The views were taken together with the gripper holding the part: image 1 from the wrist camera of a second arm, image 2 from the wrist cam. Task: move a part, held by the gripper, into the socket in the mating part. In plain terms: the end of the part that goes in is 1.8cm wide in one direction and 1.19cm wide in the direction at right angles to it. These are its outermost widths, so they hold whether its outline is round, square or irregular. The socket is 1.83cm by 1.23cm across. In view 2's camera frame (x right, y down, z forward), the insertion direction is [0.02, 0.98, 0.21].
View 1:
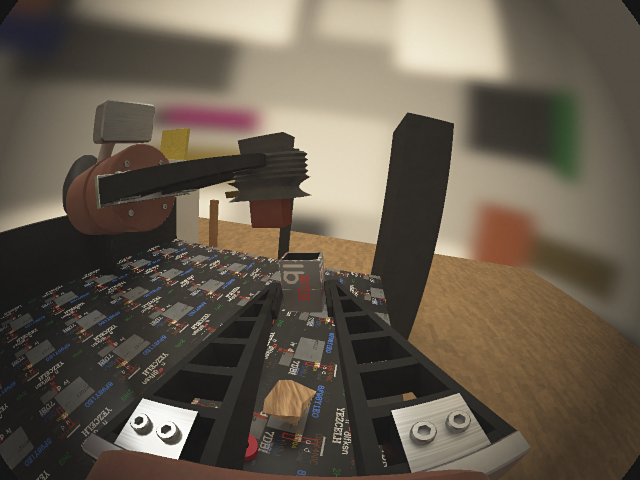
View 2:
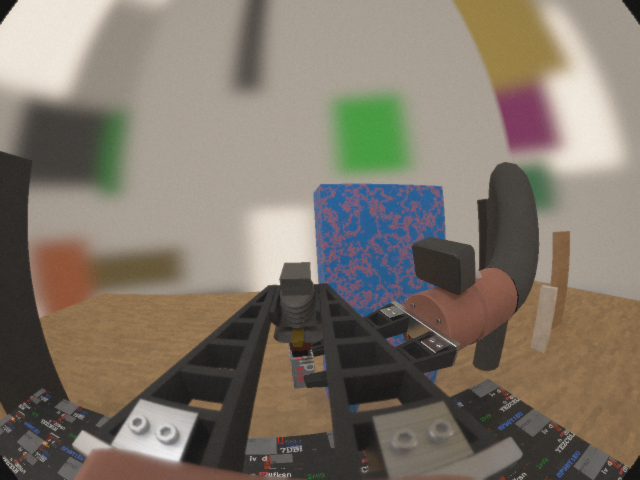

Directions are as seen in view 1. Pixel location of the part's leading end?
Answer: (272, 225)
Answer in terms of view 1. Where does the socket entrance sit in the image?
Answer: (301, 256)
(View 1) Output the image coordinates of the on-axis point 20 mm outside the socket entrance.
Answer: (298, 218)
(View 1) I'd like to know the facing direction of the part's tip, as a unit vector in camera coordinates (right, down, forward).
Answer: [0.05, 0.97, 0.23]
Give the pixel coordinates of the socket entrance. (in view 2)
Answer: (300, 348)
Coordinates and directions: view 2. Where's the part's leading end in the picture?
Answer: (301, 341)
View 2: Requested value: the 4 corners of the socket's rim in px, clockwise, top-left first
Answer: (290, 341), (307, 339), (311, 355), (292, 357)
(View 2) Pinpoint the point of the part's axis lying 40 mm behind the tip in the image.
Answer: (296, 280)
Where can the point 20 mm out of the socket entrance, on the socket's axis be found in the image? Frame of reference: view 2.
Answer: (298, 324)
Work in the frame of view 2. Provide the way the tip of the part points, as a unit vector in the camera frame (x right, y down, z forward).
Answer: [0.02, 0.98, 0.21]
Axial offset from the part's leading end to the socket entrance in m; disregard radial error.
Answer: 0.017 m
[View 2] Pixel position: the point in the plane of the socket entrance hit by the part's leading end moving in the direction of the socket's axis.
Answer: (302, 361)
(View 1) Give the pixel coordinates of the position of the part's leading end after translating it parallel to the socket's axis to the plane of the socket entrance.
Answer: (275, 256)
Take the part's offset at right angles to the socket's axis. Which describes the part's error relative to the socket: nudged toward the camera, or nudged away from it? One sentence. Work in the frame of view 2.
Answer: It's nudged toward the camera.
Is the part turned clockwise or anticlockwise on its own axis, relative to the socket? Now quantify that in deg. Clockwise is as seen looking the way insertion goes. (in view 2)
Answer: Clockwise, 8°
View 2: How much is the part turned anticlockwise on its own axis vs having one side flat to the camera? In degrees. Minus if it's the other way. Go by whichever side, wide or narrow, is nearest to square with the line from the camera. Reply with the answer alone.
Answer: -4
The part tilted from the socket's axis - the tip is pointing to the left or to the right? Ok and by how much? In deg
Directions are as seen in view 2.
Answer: 0°
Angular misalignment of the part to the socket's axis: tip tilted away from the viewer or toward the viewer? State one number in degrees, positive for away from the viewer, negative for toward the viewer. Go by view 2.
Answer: 0
